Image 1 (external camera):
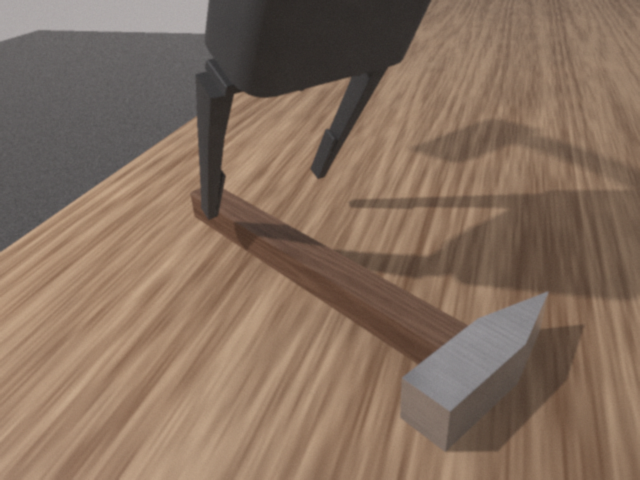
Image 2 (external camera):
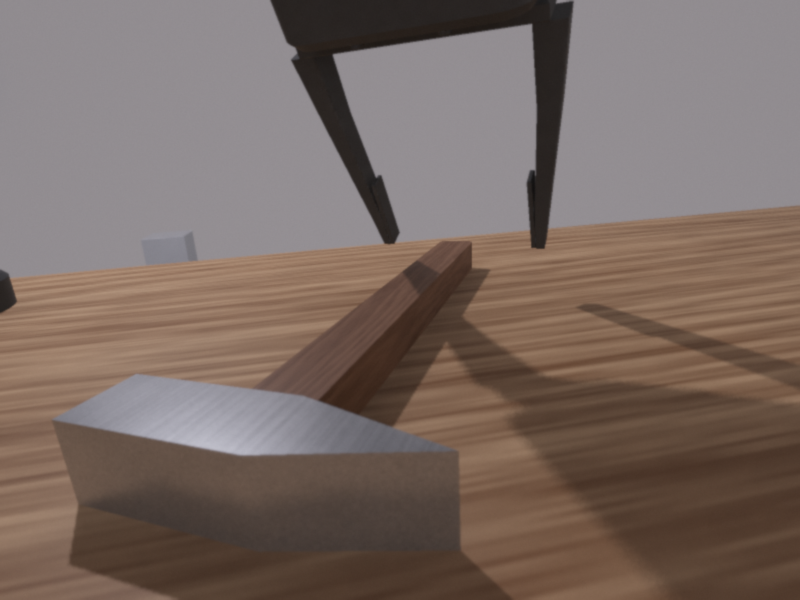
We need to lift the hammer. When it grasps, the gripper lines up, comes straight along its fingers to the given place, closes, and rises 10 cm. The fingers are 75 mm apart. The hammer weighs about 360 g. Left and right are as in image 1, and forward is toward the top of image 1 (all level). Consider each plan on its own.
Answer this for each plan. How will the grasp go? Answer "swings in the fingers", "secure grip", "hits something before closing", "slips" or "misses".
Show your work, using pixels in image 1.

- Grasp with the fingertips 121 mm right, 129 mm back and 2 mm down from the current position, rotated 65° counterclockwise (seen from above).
Open fingertips: [480, 270] and [568, 379]
Their height above the table: 28 mm
Way in: clear.
Between the pads: nothing. They close 2 mm short of it.
Answer: misses

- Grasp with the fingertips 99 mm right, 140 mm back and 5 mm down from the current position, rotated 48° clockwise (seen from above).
Open fingertips: [383, 334] and [565, 352]
Their height above the table: 24 mm
Way in: clear.
The fingers overlap it by 2 mm from their tips.
They meet a corner or a slope.
That's too steep for friction to hold.
Answer: slips
